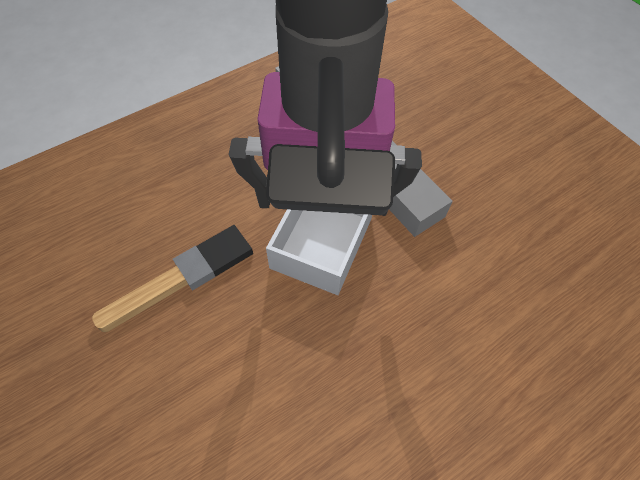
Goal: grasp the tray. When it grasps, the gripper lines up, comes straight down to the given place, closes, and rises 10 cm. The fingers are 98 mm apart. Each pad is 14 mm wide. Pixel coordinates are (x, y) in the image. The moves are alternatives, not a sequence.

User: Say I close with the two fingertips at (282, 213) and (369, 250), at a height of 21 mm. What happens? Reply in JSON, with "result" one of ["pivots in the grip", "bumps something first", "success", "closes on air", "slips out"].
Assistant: {"result": "success"}

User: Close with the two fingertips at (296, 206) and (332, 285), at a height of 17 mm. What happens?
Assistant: A finger hits the tray on the way in.

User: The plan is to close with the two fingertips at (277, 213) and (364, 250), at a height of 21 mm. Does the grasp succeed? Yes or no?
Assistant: Yes
